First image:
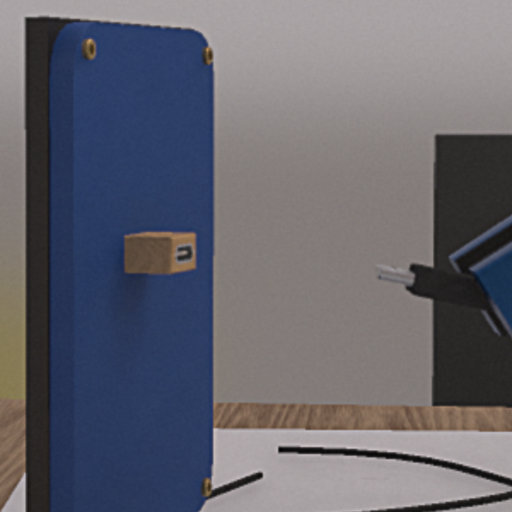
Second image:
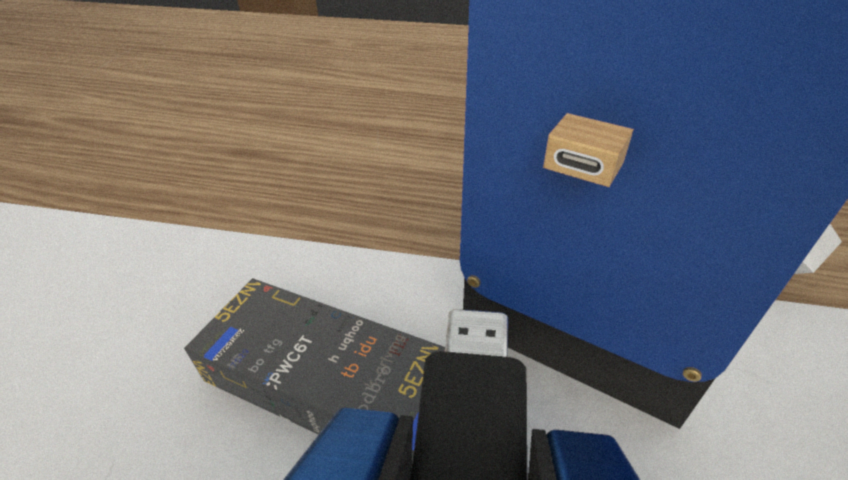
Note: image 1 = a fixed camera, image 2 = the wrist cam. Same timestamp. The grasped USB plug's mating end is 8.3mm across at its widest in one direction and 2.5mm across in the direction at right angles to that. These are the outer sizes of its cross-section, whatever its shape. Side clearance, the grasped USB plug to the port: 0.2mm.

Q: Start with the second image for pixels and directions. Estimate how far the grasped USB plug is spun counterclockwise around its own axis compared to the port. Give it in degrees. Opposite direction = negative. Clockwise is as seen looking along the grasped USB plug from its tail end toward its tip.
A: -2

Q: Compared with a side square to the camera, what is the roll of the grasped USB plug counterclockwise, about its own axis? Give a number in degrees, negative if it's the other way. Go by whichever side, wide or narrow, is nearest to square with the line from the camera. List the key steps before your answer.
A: Across its tip, its midline runs from (448, 312) to (507, 316)
Square to the camera, that would run from (448, 312) to (507, 316)
So it's rolled about 0°
Answer: 0

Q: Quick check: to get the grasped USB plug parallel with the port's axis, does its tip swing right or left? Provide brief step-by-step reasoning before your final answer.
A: Tip at (478, 314)
20 mm back along its center line: (469, 468)
If it were straight, that would be at (397, 431)
The difference has a component of 82.4 px right
At about 8.98 px/mm, that's 82.4 / 8.98 = 9.2 mm
Its tail end leans asin(9.2 / 20) = 27° that way, so its tip points left
Answer: Right

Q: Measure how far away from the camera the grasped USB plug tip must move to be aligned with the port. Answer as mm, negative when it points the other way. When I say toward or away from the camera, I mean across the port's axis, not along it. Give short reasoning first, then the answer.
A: The second image: tip at (478, 314), port at (578, 161)
The first image: tip at (377, 271), port at (184, 253)
Let g be the gap along the axis, d the offset away from the second image's camera, and s the offset to the right in the second image
s ≈ 0.8 mm
In the second image it looks 24.4 mm out along the axis: 0.55 g + 0.83 d - 0.01 s = 24.4
In the first image it looks 38.2 mm out along the axis: 0.92 g - 0.09 d + 0.37 s = 38.2
Solving: g = 41.4 mm, d = 2.0 mm
Answer: -2.0

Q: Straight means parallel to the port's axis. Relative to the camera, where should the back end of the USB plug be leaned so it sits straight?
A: Toward the camera

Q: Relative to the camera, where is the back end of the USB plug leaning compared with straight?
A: Away from the camera
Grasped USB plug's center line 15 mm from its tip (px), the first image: (451, 287)
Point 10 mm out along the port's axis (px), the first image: (229, 255)
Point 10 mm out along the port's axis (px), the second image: (559, 188)
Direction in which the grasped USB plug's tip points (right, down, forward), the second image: [0.12, -0.81, 0.58]
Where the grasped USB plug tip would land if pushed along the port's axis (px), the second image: (576, 171)
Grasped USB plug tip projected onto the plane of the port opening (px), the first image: (184, 264)
